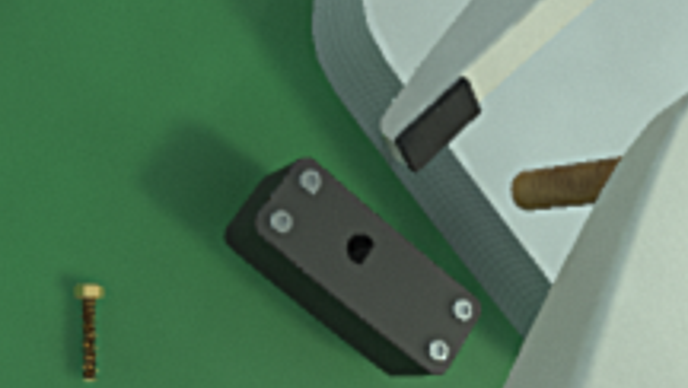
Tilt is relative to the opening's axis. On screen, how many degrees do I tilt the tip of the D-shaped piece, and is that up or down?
5°, down

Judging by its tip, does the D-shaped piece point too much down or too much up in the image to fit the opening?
up

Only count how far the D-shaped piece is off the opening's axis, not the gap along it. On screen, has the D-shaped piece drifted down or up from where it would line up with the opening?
Up

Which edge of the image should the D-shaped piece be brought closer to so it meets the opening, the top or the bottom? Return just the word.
bottom

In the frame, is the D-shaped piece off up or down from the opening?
up

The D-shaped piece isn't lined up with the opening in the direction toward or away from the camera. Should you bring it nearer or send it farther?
Farther

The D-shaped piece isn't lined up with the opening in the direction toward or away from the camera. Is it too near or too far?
Too near

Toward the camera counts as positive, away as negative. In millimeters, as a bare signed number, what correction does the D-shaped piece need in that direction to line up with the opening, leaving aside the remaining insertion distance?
-4
